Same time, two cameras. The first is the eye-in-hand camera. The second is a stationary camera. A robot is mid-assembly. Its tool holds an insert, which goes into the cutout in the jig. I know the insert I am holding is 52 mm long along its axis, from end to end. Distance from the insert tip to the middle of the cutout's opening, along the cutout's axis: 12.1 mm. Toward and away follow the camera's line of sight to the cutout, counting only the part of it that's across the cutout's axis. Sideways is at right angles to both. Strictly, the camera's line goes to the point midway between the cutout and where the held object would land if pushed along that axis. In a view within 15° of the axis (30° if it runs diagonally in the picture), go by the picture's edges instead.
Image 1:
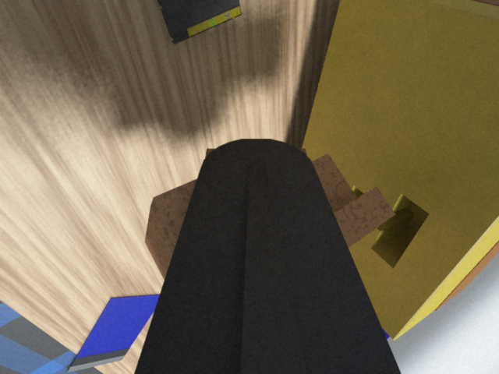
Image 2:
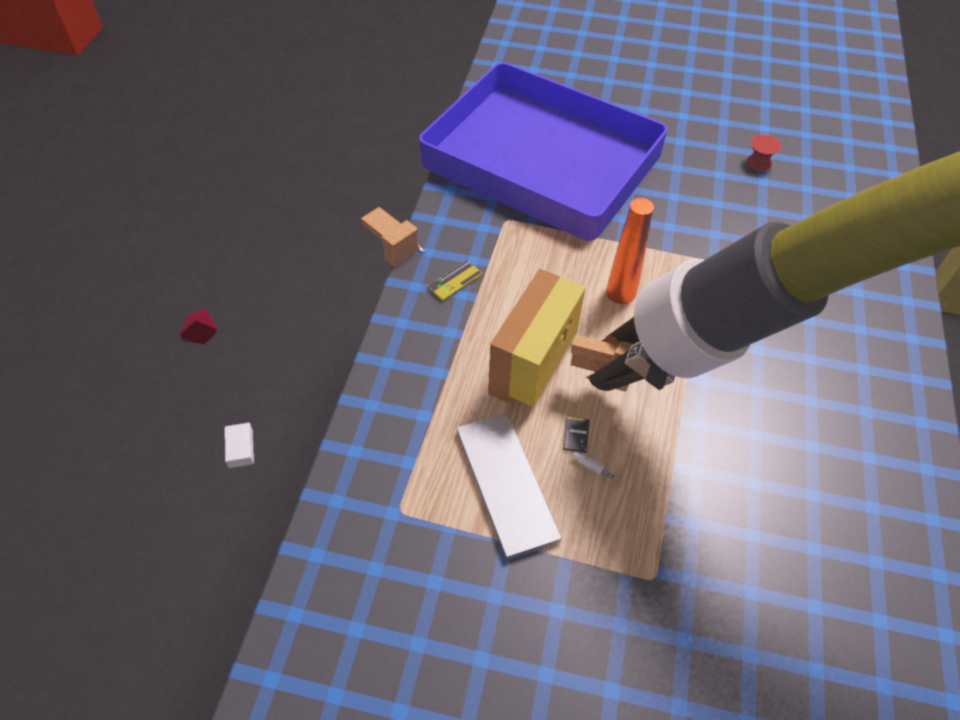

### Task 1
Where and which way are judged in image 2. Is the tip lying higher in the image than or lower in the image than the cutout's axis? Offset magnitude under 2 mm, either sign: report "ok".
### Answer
lower

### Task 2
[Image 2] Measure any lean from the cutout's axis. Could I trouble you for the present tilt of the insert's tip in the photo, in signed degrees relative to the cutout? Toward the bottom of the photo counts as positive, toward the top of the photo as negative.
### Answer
+8°

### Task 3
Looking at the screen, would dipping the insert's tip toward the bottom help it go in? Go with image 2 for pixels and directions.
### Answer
No

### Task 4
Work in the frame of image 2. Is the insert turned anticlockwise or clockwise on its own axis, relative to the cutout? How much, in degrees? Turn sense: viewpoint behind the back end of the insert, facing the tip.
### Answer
30° clockwise

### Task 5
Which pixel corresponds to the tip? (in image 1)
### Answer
(343, 191)

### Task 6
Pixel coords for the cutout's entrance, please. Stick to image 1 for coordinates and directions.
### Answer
(377, 217)

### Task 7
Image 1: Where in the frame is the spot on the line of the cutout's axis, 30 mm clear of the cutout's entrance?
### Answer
(303, 251)

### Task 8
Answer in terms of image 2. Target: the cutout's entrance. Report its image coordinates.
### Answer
(565, 334)

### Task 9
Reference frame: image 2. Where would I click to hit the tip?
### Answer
(573, 352)

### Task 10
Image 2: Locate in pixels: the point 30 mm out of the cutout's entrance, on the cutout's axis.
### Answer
(598, 347)

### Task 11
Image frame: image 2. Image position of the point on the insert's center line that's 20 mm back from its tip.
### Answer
(596, 358)

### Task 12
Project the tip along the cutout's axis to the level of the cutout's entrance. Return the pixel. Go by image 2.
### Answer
(560, 346)

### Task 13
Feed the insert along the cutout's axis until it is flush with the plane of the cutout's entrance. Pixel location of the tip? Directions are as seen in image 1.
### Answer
(371, 181)

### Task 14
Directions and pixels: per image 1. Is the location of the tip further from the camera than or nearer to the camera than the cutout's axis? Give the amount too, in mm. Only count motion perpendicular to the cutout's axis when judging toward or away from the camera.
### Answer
4 mm nearer

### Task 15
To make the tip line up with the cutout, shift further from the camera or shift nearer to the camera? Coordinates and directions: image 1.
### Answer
further
